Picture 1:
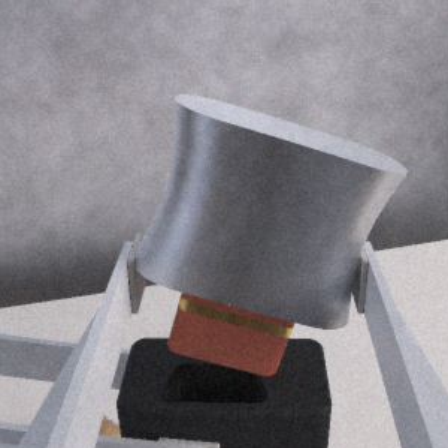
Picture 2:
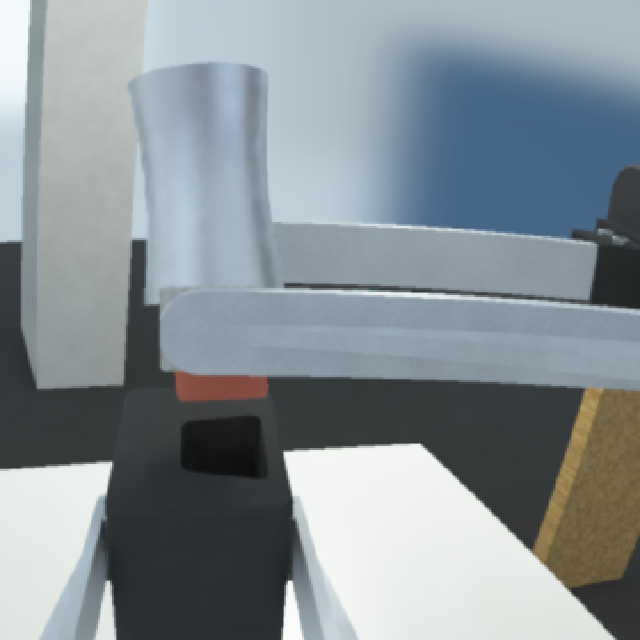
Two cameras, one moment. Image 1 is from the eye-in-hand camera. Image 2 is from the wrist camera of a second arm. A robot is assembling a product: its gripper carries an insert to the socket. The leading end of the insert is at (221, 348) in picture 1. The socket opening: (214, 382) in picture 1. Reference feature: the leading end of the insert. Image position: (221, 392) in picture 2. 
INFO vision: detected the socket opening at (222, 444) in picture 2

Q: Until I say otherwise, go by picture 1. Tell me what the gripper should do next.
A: Swing the insert's tail end 17° to the left and 4° nearer to the camera, pivoting on its leading end. Move the insert 2.0 mm to the left. Then guide it straight in.
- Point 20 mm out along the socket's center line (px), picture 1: (212, 318)
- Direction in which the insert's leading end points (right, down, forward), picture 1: [-0.29, 0.89, 0.35]
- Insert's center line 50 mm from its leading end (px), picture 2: (201, 142)
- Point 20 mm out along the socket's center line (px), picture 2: (224, 351)
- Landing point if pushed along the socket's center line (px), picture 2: (220, 440)
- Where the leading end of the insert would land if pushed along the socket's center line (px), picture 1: (222, 381)
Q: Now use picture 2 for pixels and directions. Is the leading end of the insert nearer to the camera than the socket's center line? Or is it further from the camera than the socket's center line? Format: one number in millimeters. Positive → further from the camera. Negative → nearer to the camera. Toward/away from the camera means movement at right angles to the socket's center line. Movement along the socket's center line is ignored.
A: 2.0
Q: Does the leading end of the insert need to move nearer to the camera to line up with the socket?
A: Yes
